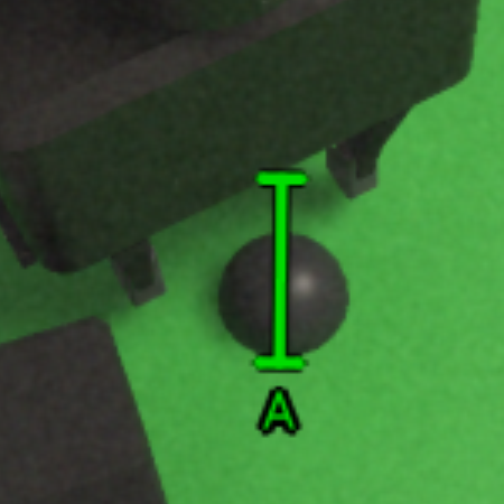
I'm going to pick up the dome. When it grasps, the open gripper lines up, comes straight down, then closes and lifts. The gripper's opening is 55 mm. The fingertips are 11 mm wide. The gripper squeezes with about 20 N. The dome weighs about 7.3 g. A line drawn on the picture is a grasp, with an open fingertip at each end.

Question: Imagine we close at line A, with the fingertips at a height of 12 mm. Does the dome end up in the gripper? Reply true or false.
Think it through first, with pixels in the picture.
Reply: Open fingertips: (281, 178) and (279, 362)
Way in: clear.
The fingers overlap it by 6 mm from their tips.
They meet a corner or a slope.
That's too steep for friction to hold.
Answer: false
